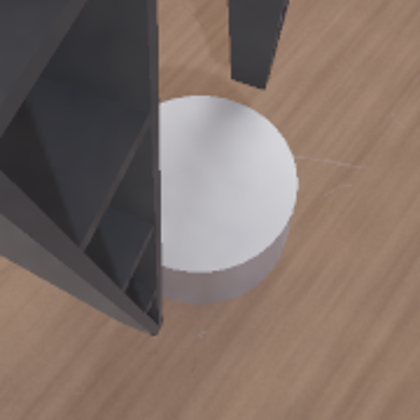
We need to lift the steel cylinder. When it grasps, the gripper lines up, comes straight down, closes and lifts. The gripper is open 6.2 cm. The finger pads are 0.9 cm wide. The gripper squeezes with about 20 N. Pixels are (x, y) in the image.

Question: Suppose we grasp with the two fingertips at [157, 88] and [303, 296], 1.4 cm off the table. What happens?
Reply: It's held firmly, and lifts cleanly.
